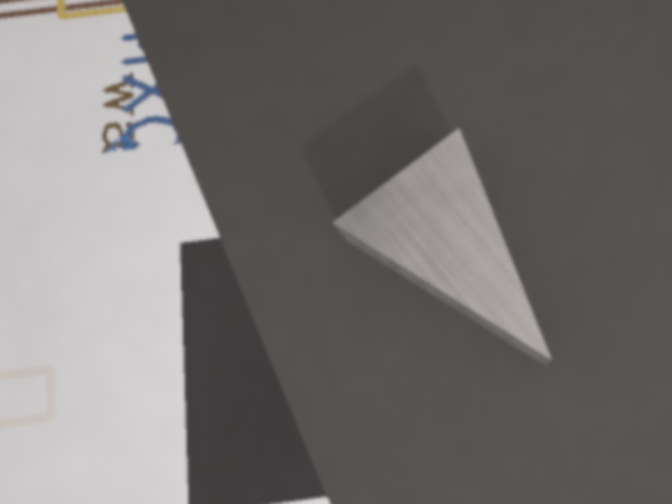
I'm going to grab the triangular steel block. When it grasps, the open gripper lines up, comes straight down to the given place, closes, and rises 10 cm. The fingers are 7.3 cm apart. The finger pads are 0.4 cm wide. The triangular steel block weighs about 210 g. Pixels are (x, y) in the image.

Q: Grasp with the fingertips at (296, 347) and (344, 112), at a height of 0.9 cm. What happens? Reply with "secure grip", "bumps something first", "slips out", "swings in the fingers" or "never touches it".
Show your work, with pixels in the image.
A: Way in: clear.
Between the pads: nothing. They close 0.4 cm to the side of it.
Answer: never touches it
